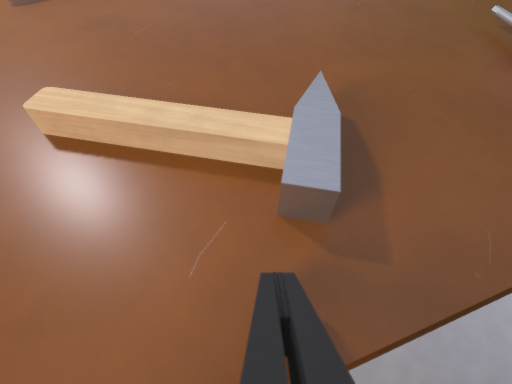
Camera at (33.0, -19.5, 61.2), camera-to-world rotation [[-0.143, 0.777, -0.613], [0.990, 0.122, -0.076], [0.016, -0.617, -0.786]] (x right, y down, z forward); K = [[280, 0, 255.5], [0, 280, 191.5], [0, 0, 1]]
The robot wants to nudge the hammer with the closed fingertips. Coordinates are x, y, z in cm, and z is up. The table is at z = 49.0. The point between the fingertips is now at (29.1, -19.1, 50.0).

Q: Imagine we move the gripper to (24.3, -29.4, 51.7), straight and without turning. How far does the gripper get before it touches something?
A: All the way
